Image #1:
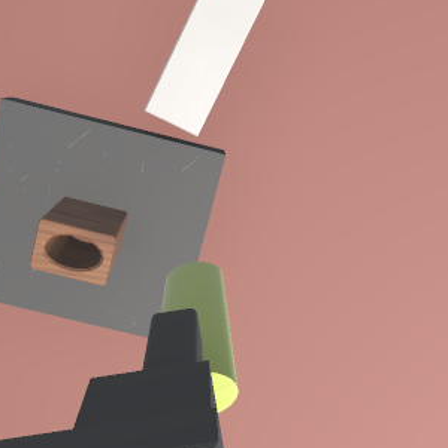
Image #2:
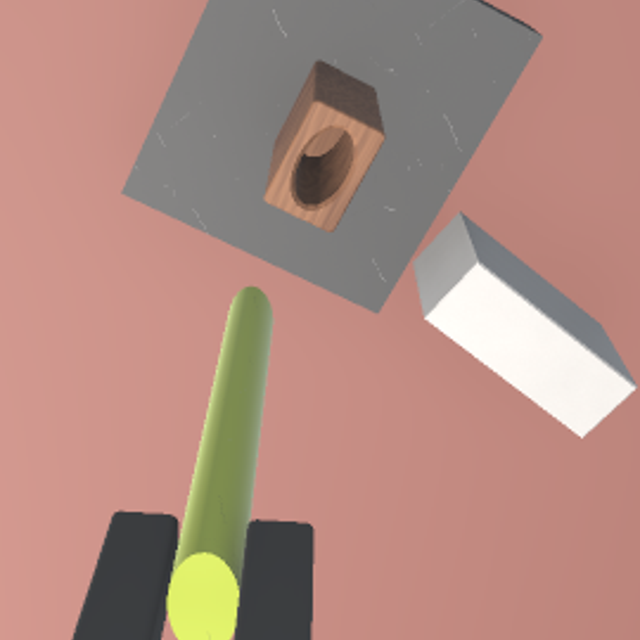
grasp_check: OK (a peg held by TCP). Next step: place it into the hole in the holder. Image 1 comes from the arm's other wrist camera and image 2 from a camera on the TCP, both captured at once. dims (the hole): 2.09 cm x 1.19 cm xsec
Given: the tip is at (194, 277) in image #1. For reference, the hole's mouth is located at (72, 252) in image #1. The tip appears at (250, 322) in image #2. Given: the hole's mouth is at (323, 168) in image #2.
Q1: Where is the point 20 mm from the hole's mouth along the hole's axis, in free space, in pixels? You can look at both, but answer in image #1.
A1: (62, 266)
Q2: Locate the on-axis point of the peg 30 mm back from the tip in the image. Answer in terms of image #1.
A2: (194, 302)
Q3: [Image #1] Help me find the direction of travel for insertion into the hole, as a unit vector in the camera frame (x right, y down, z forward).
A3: [0.00, -0.19, 0.98]
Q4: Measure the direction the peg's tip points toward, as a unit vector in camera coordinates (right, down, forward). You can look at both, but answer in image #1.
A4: [0.00, -0.19, 0.98]
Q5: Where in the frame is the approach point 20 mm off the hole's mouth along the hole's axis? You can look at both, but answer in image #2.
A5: (323, 195)
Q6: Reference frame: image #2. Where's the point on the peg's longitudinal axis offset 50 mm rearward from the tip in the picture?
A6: (232, 430)
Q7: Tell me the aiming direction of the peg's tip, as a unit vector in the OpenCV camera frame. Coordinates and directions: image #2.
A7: [0.02, -0.39, 0.92]
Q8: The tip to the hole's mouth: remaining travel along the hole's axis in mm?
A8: 1 mm
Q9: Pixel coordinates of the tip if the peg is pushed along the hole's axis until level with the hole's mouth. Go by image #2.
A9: (250, 320)
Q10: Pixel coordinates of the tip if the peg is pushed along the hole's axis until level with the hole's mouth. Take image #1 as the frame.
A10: (194, 276)
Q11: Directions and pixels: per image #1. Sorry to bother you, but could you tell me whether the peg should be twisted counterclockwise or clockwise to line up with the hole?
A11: Clockwise
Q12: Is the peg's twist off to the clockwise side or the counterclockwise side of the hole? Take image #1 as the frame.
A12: counterclockwise
